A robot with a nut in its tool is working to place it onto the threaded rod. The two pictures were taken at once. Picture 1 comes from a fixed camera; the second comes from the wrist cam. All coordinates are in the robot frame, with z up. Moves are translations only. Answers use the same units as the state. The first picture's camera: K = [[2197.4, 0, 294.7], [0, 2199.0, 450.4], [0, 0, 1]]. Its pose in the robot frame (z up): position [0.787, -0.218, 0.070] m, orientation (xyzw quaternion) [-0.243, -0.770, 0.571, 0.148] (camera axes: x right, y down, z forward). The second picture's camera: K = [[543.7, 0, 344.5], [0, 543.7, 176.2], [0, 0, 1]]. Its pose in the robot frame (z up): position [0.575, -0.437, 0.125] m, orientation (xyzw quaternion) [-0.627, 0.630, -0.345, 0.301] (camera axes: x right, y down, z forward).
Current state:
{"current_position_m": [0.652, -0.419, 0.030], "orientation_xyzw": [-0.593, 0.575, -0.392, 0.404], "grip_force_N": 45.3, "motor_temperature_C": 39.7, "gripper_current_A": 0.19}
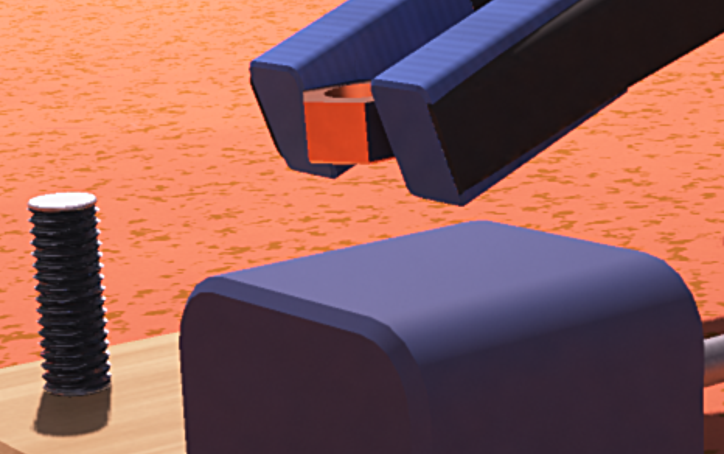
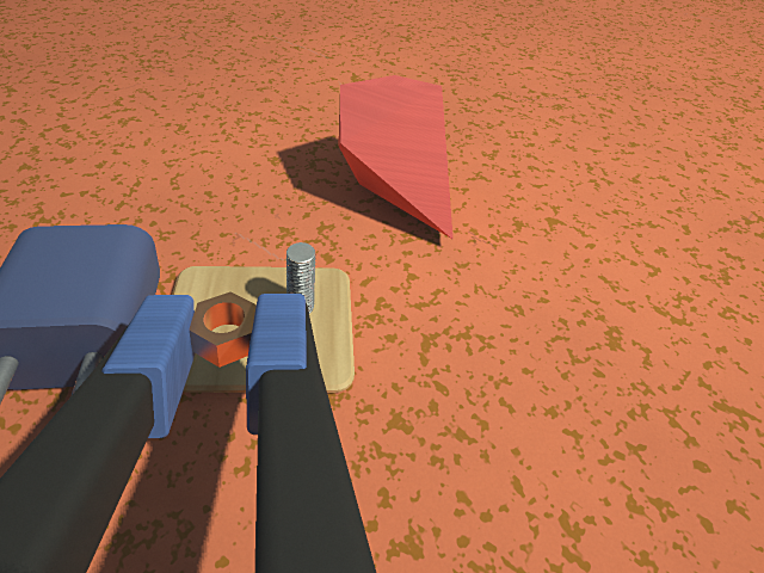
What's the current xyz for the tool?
[0.652, -0.419, 0.030]
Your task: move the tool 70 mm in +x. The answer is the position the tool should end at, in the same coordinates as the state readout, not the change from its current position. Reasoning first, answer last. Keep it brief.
Now at [0.652, -0.419, 0.030]
Move by [0.070, 0.000, 0.000]
x: 0.652 + 0.070 = 0.722
y: -0.419 + 0.000 = -0.419
z: 0.030 + 0.000 = 0.030
So: [0.722, -0.419, 0.030]
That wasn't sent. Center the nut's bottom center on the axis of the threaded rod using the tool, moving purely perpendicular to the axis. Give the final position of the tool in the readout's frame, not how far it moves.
[0.682, -0.434, 0.030]
